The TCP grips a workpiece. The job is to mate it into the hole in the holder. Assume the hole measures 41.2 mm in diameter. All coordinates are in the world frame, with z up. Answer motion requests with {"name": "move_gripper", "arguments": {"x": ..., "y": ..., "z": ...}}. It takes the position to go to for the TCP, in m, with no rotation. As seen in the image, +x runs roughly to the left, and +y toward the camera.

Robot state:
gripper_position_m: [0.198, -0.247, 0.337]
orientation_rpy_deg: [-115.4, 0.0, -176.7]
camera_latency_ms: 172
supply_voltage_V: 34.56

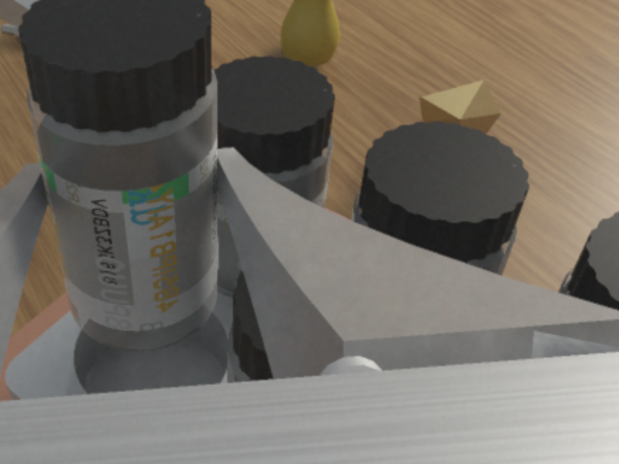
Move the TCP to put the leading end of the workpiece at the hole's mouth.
{"name": "move_gripper", "arguments": {"x": 0.198, "y": -0.249, "z": 0.313}}
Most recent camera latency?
172 ms
